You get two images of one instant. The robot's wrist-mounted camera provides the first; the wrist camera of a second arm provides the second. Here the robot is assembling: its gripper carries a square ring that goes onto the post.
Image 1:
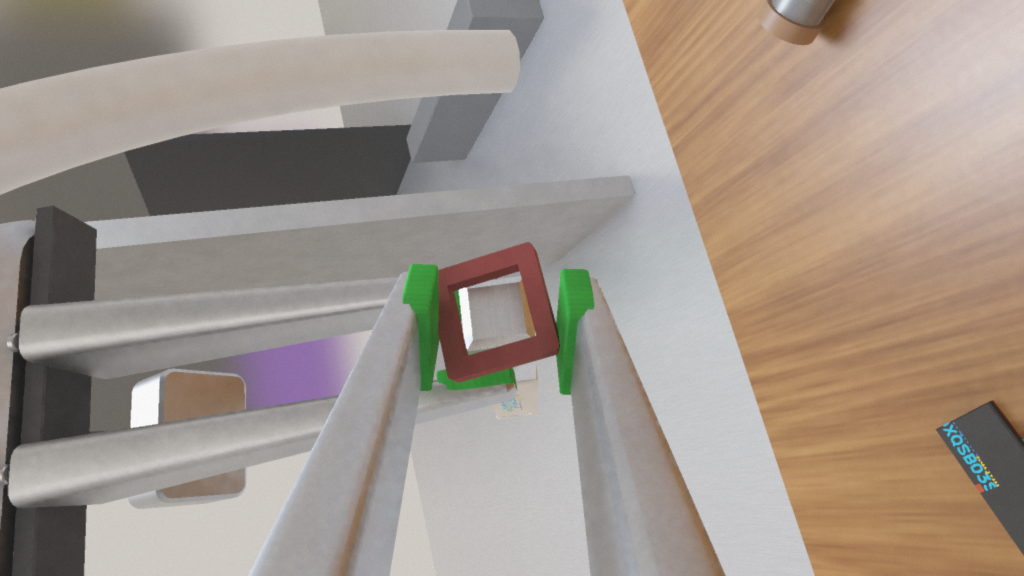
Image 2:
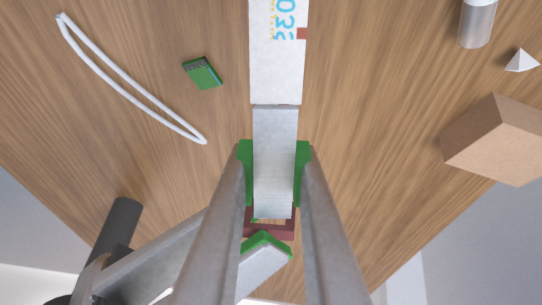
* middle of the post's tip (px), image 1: [496, 310]
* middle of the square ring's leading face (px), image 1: [496, 315]
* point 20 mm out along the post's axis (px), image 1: [490, 285]
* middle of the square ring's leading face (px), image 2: [268, 213]
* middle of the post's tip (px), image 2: [272, 209]
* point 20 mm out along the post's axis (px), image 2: [271, 239]
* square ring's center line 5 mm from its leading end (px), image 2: [268, 222]
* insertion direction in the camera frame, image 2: [0.02, -0.83, -0.55]
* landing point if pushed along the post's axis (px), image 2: [268, 209]
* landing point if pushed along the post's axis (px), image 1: [497, 318]

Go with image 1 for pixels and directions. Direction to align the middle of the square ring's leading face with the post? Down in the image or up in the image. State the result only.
up

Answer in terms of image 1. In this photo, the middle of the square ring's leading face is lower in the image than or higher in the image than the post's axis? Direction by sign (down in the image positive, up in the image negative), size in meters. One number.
0.002

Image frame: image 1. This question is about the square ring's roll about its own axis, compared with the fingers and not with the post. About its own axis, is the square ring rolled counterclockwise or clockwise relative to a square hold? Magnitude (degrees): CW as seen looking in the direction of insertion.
15 deg counterclockwise

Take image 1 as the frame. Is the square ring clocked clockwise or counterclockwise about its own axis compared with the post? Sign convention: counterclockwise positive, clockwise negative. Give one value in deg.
6

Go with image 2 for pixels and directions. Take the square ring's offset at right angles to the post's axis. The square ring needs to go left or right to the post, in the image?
Right

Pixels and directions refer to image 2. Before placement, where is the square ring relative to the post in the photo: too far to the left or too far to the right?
It's too far to the left.
